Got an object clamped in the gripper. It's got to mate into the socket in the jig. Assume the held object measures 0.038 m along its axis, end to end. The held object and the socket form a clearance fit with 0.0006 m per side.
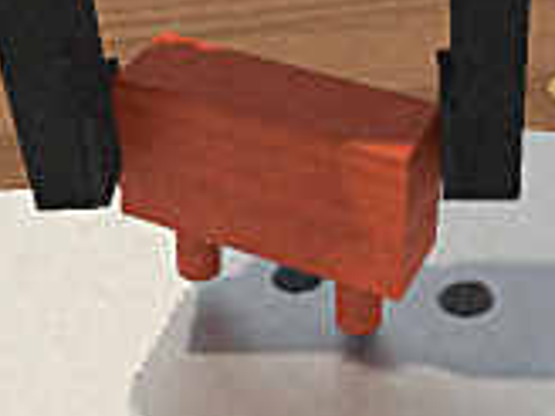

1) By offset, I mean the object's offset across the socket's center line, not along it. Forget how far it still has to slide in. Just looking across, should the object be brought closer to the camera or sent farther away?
farther away
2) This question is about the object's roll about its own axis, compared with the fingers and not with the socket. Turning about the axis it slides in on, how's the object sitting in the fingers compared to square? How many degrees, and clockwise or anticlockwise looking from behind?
21.2 degrees clockwise
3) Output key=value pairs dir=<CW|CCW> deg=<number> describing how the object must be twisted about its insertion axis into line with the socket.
dir=CCW deg=8.1
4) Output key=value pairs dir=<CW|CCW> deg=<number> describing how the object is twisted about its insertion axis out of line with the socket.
dir=CW deg=8.1
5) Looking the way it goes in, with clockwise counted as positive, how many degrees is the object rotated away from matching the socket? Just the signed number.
+8.1
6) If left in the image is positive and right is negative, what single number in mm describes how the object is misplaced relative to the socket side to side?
+16.2 mm
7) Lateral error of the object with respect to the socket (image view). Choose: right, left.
Left
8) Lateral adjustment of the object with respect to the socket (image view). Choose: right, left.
Right
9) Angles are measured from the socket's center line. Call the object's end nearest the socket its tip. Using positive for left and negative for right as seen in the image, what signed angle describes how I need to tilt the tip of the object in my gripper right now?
-4.8°
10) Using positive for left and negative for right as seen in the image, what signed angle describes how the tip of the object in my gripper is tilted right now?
4.8°
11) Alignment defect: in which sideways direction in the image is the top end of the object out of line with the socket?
Right
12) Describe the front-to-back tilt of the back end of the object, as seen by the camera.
Leaning toward the camera
